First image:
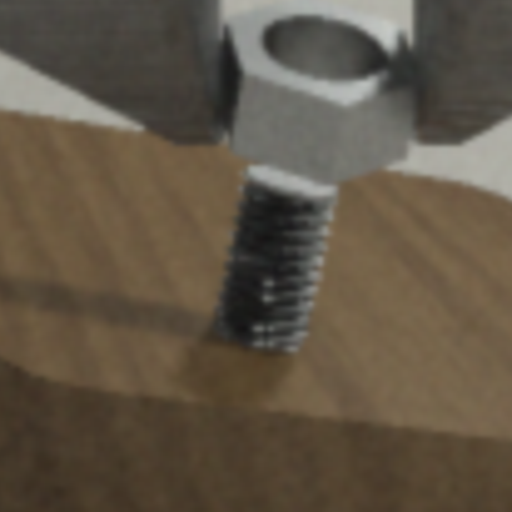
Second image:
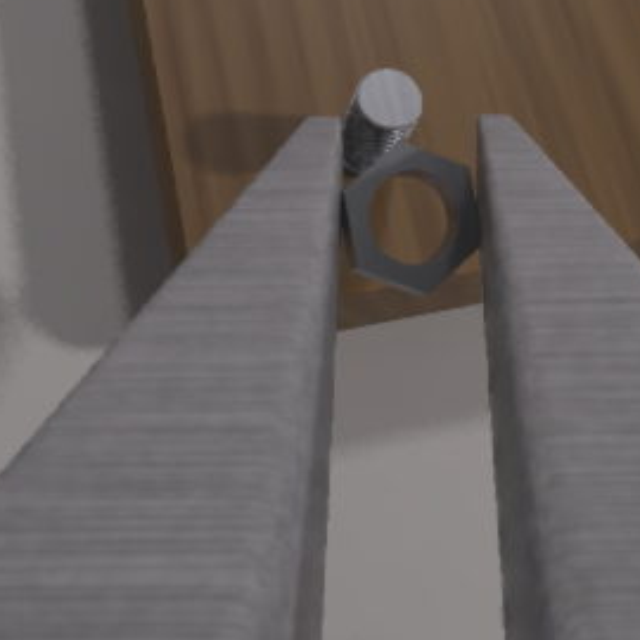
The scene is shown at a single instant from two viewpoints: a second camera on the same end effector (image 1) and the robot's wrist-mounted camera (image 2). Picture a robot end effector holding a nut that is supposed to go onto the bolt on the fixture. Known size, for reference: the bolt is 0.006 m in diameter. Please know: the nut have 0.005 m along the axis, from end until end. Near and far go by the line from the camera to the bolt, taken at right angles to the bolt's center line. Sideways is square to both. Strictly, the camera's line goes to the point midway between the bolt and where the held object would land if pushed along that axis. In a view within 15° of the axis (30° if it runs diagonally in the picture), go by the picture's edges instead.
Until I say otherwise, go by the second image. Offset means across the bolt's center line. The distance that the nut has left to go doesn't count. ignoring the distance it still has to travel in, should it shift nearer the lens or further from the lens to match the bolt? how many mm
further from the lens, 12.3 mm
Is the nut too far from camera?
No
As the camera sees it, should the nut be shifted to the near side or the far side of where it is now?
the far side
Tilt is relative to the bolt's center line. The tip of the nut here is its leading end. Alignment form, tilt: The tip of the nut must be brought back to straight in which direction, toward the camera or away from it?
The tip must be brought back 17.9° toward the camera.
